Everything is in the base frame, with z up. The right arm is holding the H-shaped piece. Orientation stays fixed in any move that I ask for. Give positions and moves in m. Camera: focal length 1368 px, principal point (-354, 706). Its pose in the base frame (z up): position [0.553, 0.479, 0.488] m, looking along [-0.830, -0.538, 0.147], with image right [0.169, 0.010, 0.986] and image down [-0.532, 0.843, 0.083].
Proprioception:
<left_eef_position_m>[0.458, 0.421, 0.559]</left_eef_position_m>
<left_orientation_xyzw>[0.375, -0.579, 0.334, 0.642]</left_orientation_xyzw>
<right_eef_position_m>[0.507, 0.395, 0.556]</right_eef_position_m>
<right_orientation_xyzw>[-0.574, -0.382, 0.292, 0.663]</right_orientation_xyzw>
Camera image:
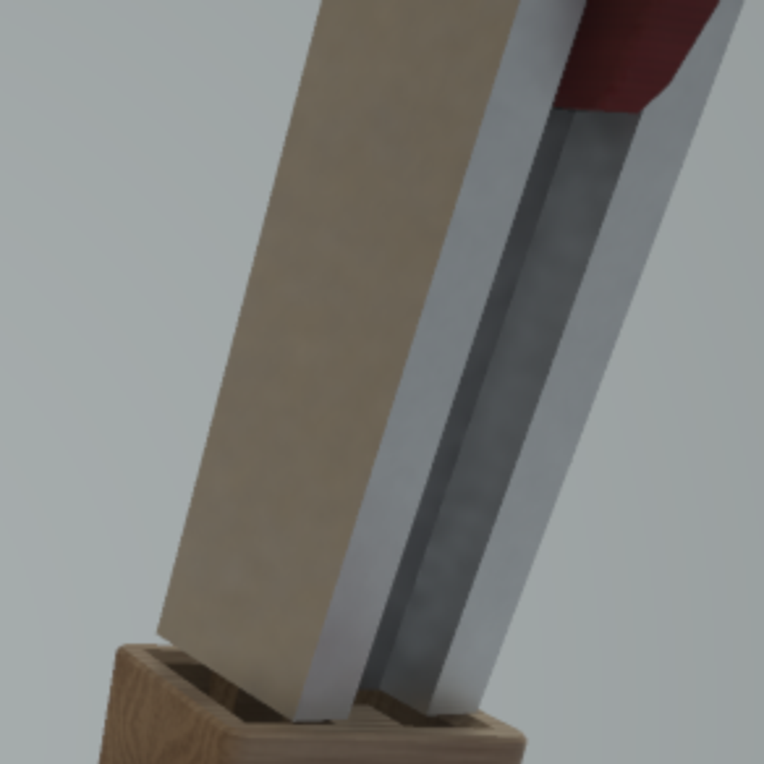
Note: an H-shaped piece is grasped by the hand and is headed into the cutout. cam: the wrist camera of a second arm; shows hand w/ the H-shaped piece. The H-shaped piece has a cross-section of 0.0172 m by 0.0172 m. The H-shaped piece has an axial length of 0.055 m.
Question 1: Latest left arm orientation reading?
[0.375, -0.579, 0.334, 0.642]
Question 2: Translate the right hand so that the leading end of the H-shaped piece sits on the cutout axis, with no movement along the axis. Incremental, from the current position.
[0.000, 0.000, 0.000]
